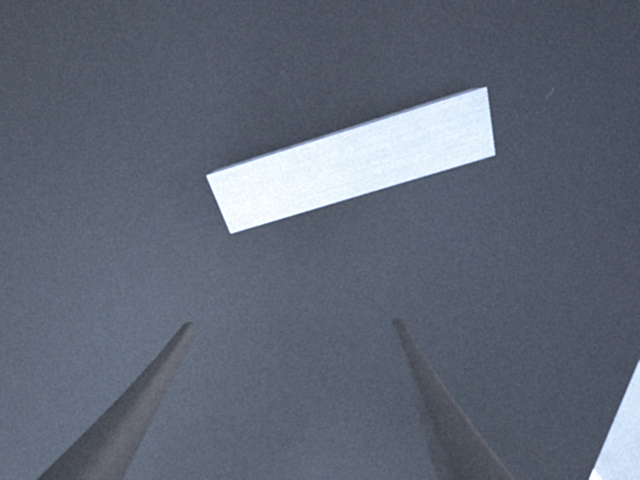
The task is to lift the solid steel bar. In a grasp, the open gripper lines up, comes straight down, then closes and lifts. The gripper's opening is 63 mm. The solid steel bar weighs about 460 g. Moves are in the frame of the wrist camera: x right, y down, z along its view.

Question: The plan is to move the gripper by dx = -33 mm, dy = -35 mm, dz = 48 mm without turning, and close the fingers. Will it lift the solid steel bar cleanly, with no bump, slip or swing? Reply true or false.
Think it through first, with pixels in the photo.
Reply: Open fingertips: (160, 226) and (298, 223)
Their height above the table: 23 mm
Way in: clear.
Between the pads: nothing. They close 7 mm short of it.
Answer: false

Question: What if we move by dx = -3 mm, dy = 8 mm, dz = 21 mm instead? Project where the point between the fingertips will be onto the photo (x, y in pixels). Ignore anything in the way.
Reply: (290, 334)

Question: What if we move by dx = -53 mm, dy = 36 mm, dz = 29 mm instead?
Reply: (167, 398)
